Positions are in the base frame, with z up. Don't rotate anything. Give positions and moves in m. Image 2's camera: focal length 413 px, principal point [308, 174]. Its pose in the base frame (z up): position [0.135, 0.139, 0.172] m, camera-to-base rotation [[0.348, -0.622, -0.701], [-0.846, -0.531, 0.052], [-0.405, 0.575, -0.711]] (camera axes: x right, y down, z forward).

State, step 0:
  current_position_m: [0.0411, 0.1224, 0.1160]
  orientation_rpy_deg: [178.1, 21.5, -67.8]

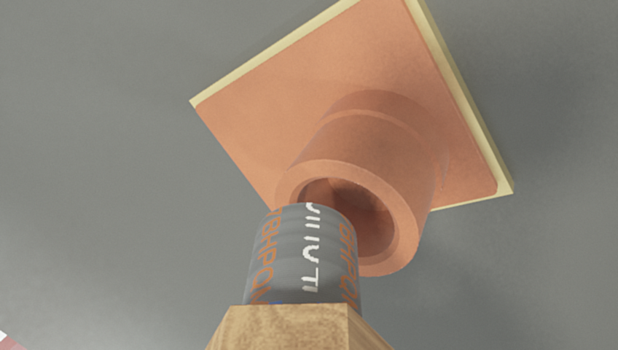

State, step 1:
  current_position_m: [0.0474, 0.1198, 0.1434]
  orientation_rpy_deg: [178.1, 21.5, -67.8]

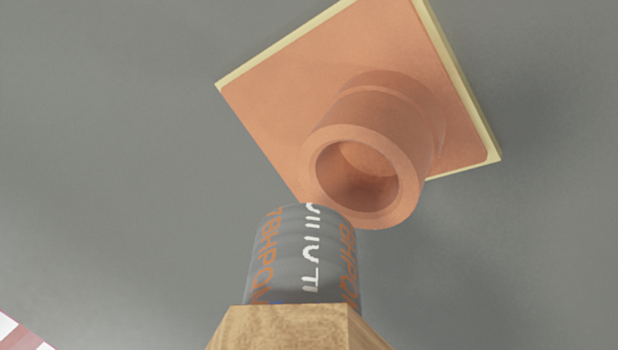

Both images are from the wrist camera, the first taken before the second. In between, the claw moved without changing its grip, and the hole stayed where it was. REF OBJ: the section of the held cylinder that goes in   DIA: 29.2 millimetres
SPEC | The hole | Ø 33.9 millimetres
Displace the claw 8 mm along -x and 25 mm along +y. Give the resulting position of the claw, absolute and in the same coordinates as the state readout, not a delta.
[0.0394, 0.1448, 0.1434]
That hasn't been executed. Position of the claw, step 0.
[0.0411, 0.1224, 0.1160]
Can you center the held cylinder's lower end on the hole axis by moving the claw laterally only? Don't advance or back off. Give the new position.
[0.0376, 0.1154, 0.1434]
